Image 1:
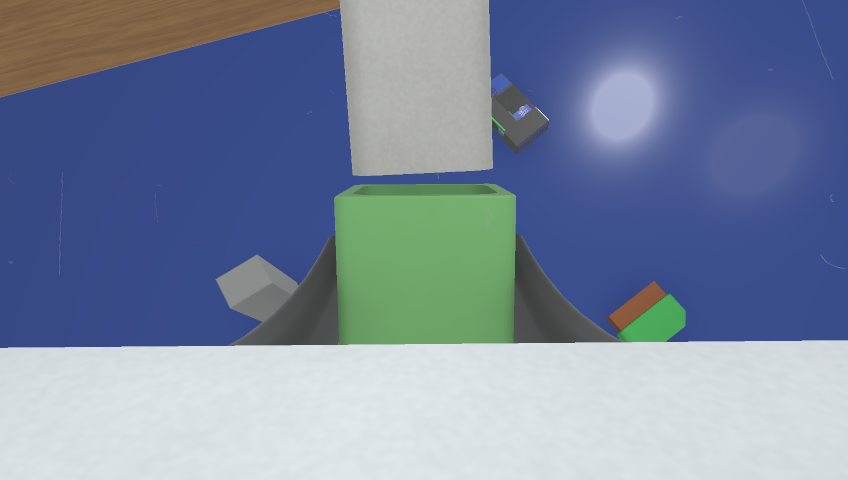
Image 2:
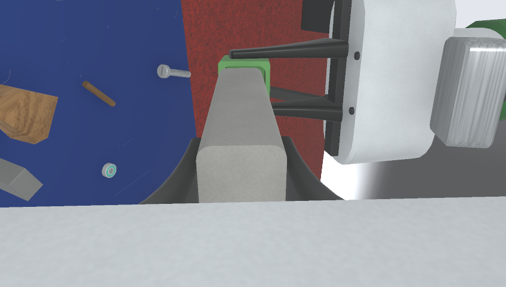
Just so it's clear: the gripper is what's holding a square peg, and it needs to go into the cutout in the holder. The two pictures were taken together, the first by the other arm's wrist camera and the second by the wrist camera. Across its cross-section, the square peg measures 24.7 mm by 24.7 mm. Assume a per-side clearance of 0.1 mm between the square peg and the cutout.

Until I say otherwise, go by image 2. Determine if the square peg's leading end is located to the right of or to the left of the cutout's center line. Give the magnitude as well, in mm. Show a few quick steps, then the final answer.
Tip at [240, 89], cutout at [244, 87]
Gap along the axis ≈ 4.0 mm
Pushed straight in, it lands at [240, 88]
Its miss has a component of 3.4 px left
Scale that way ≈ 1.69 px/mm
Offset = 3.4 / 1.69 = 2.0 mm
Final answer: 2.0 mm left
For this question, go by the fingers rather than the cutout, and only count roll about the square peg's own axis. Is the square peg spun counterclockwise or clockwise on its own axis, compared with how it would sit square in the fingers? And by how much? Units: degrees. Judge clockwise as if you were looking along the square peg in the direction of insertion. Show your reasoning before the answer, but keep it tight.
Across its tip, its midline runs from [219, 89] to [261, 89]
Square in the fingers, that would run from [219, 89] to [261, 89]
So it's rolled about 0°
Final answer: 0°
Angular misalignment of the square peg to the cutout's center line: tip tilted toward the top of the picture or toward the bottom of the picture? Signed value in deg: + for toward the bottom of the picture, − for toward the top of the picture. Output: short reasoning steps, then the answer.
Tip at [240, 89]
50 mm back along its center line: [241, 115]
If it were straight, that would be at [236, 111]
The difference has a component of 4.4 px toward the bottom of the picture
At about 2.17 px/mm, that's 4.4 / 2.17 = 2.0 mm
Its rear end leans asin(2.0 / 50) = 2° that way, so its tip points toward the top of the picture
Final answer: -2
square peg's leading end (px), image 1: [422, 167]
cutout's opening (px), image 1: [425, 189]
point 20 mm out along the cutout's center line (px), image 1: [424, 78]
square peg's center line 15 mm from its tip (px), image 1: [418, 85]
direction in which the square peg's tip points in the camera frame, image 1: [0.05, 0.98, 0.21]
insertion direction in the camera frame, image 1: [0.01, 0.98, 0.17]
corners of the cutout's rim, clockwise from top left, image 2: [222, 65], [265, 65], [265, 108], [223, 108]
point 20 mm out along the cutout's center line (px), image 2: [243, 94]
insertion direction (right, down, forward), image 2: [0.00, -0.35, 0.94]
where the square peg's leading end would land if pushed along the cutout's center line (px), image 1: [423, 188]
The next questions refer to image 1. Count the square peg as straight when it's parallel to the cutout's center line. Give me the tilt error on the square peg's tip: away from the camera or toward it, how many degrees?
Away from the camera, 2°
